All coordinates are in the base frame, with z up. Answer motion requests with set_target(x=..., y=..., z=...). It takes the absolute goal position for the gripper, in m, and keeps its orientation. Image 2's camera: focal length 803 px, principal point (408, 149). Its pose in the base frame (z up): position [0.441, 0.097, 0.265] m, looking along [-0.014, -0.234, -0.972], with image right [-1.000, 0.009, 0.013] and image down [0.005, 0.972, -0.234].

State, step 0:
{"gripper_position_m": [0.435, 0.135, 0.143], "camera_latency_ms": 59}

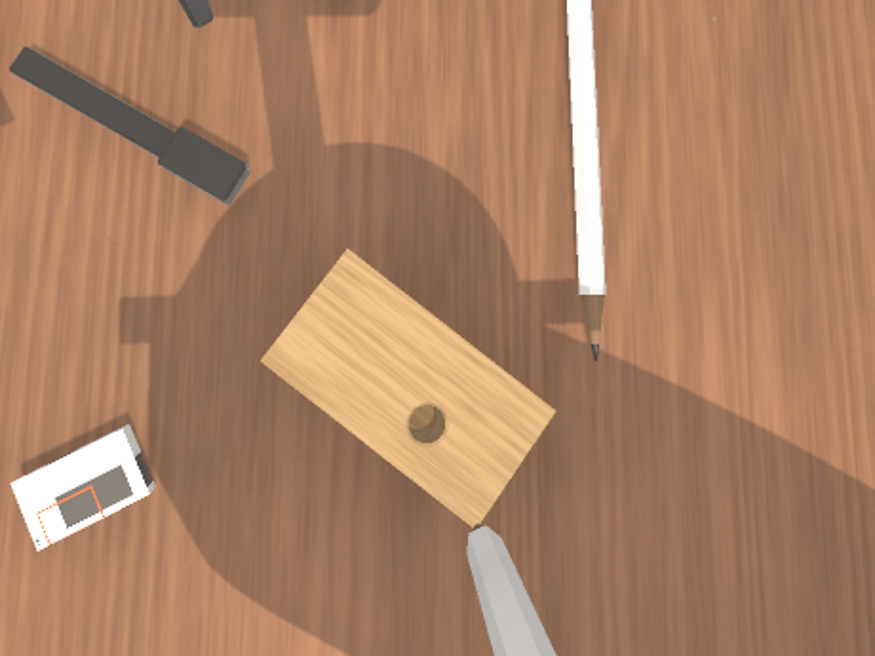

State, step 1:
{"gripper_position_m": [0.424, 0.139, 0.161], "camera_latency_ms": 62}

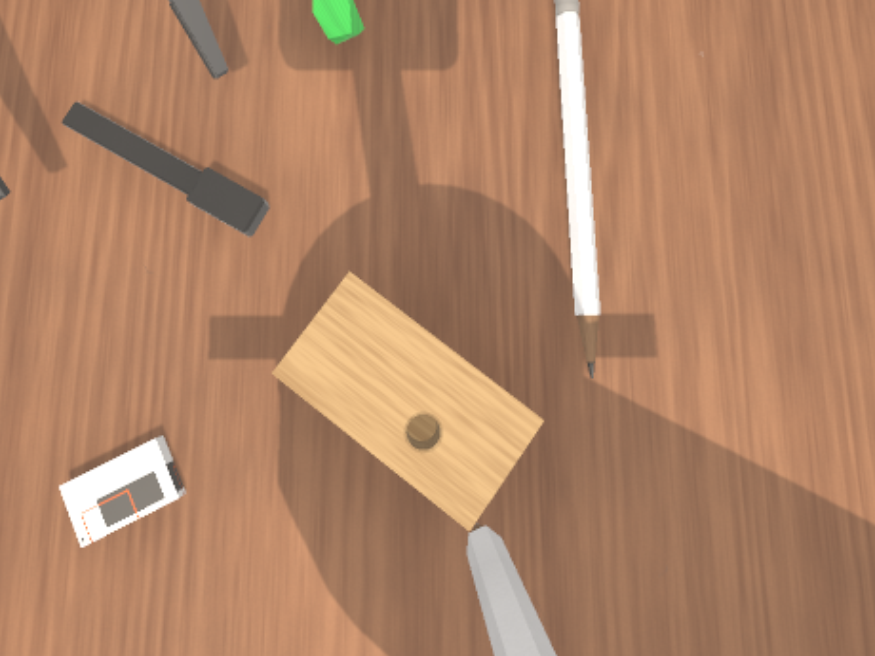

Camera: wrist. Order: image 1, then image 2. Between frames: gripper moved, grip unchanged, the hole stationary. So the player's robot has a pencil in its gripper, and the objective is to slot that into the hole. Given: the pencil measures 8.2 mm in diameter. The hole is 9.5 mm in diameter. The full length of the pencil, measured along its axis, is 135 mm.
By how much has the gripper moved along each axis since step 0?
[-0.011, 0.004, 0.018]
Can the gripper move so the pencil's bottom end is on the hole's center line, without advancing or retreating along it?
set_target(x=0.436, y=0.121, z=0.161)
